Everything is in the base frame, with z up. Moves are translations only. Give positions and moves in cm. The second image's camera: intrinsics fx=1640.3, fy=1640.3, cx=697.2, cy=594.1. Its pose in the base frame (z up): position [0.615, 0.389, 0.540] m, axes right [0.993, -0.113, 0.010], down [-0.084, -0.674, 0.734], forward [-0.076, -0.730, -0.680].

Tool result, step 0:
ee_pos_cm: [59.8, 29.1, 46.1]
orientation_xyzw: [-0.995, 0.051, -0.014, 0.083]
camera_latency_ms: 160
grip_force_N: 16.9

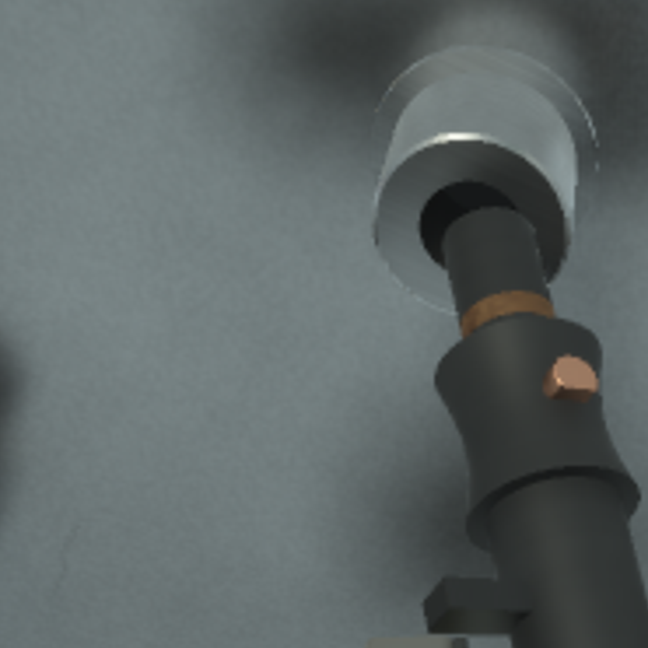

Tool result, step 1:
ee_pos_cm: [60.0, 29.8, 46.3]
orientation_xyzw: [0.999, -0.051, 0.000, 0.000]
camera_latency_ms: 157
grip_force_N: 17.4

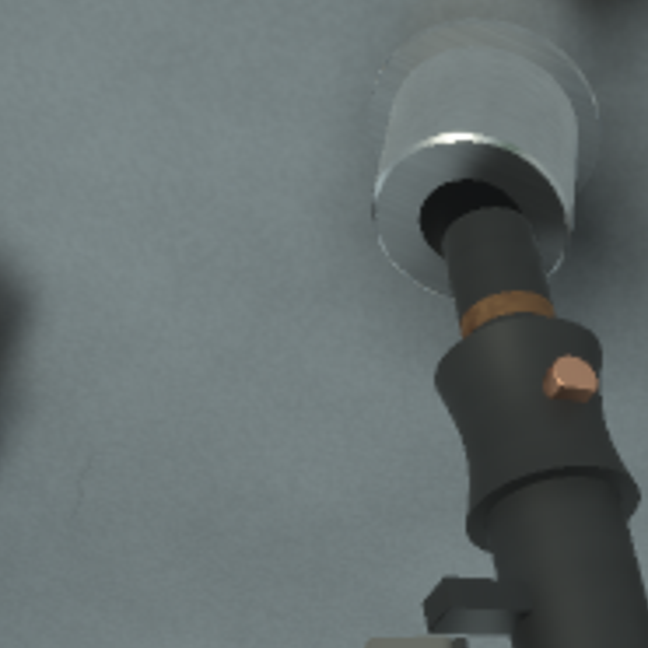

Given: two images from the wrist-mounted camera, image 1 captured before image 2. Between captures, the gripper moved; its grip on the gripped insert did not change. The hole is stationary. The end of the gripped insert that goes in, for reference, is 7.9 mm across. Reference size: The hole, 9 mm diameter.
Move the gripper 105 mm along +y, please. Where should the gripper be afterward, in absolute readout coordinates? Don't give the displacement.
[60.0, 40.3, 46.3]
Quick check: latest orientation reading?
[0.999, -0.051, 0.000, 0.000]
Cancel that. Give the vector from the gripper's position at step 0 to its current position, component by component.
[0.2, 0.7, 0.2]
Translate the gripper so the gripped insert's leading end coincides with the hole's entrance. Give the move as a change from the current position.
[-0.2, -0.1, -0.3]
